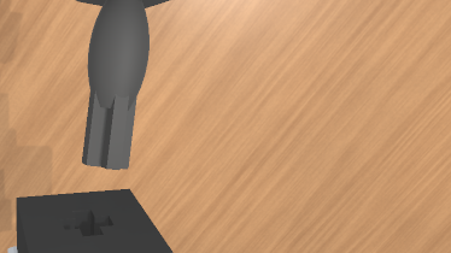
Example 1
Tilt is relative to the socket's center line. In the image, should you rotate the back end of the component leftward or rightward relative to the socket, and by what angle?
Leftward, 5°
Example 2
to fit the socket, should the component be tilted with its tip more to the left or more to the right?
right
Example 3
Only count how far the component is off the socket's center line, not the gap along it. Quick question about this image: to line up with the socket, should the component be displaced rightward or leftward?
It should be displaced leftward.
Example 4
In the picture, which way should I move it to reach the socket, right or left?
left
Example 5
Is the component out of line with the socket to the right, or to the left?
right
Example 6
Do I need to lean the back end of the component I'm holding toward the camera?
Yes.
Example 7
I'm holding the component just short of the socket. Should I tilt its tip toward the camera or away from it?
Away from the camera.
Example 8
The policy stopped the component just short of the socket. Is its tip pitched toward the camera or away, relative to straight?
Its tip is pitched toward the camera.
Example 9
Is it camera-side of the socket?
No.
